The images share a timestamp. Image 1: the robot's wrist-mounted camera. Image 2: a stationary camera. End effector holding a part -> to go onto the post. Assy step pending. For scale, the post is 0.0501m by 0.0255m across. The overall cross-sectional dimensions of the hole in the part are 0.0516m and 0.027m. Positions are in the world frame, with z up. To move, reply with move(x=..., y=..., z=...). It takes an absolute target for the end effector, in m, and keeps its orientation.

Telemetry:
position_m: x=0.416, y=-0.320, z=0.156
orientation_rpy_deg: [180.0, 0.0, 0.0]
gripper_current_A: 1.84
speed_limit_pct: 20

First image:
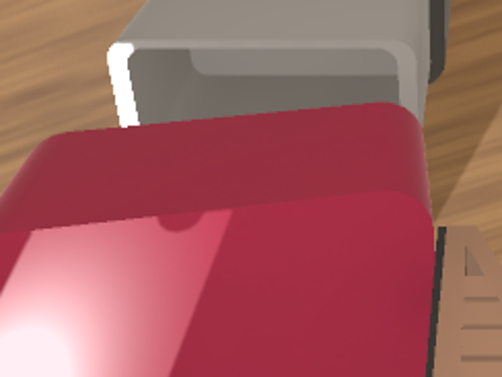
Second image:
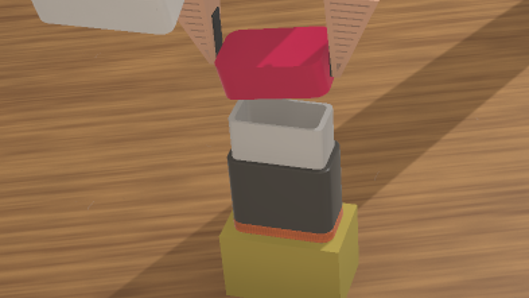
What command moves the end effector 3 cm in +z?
move(x=0.416, y=-0.320, z=0.186)
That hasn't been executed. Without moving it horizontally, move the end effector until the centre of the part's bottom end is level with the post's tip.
move(x=0.416, y=-0.320, z=0.139)
